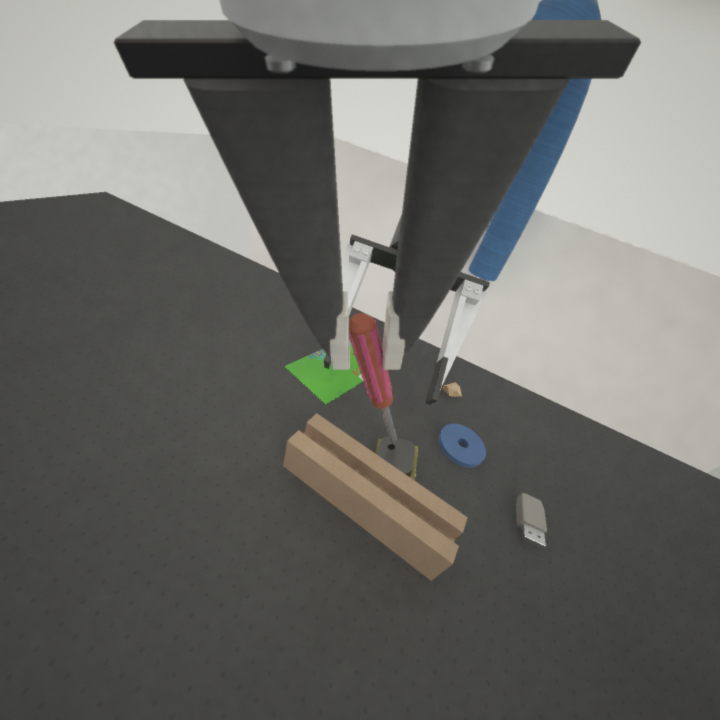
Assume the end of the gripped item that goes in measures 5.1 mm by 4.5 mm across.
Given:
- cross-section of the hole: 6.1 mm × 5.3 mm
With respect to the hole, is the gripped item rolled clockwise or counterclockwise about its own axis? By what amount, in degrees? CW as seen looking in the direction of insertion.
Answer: Can't tell exactly from this view: probably between 37° clockwise and 5° counterclockwise. A closer look or another angle would help.
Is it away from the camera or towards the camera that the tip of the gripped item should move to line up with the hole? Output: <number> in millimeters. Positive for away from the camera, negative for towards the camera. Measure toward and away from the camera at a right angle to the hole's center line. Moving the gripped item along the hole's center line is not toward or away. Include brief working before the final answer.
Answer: Tip at (393, 439), hole at (391, 446)
Gap along the axis ≈ 6.9 mm
Pushed straight in, it lands at (393, 445)
Its miss has a component of 1.0 px away from the camera
Scale that way ≈ 1.11 px/mm
Offset = 1.0 / 1.11 = 0.9 mm
So: -0.9
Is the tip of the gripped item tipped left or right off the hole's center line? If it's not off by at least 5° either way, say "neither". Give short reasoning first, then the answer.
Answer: Tip at (393, 439)
50 mm back along its center line: (382, 399)
If it were straight, that would be at (399, 388)
The difference has a component of 16.1 px left
At about 1.62 px/mm, that's 16.1 / 1.62 = 9.9 mm
Its tail end leans asin(9.9 / 50) = 11° that way, so its tip points right
So: right
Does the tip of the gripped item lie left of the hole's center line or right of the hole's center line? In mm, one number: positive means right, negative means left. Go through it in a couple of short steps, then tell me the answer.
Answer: Tip at (393, 439), hole at (391, 446)
Gap along the axis ≈ 6.9 mm
Pushed straight in, it lands at (393, 445)
Its miss has a component of 1.7 px right
Scale that way ≈ 1.37 px/mm
Offset = 1.7 / 1.37 = 1.2 mm
So: 1.2
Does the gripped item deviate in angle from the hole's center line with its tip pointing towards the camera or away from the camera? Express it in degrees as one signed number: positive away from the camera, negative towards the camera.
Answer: 11
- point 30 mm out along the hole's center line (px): (394, 418)
